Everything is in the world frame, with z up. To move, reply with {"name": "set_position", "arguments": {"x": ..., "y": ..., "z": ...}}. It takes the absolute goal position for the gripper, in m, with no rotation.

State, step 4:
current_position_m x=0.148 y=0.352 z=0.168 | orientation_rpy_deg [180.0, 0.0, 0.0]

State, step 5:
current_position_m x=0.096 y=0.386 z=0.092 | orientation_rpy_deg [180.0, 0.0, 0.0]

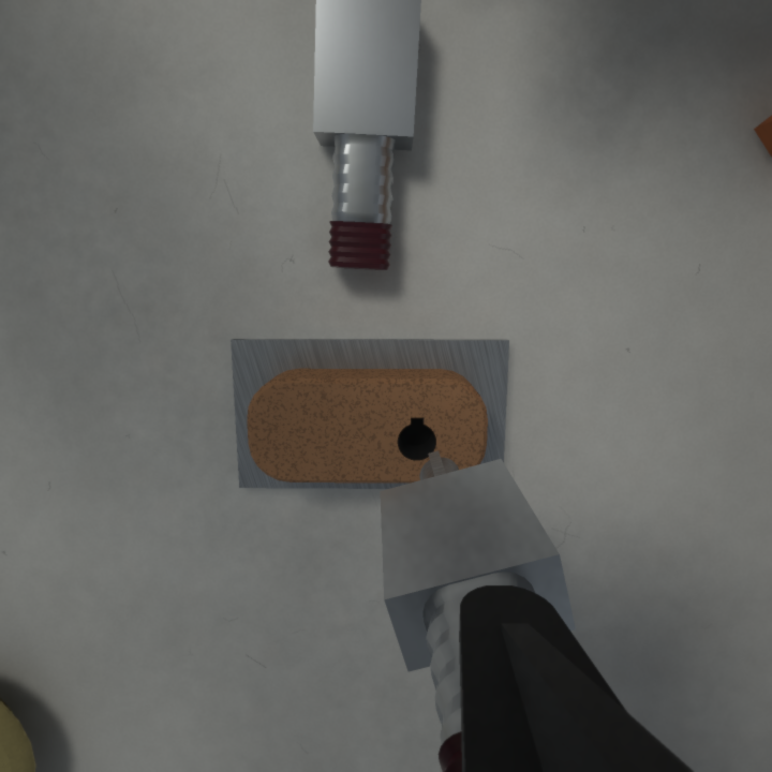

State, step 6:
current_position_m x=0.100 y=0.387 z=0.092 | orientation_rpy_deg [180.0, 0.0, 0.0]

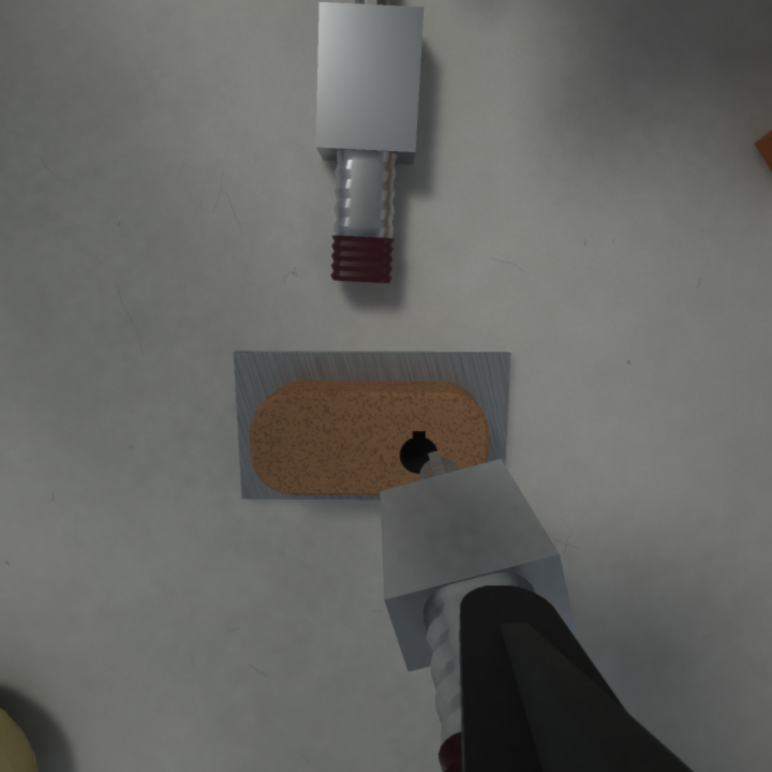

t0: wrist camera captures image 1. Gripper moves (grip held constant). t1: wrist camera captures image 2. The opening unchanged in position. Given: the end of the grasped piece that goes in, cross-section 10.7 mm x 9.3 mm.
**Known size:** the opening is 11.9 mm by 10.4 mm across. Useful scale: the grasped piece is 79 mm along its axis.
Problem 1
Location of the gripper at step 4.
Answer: x=0.148 y=0.352 z=0.168

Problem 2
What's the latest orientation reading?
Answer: [180.0, 0.0, 0.0]

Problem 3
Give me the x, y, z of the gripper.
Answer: x=0.100 y=0.387 z=0.092
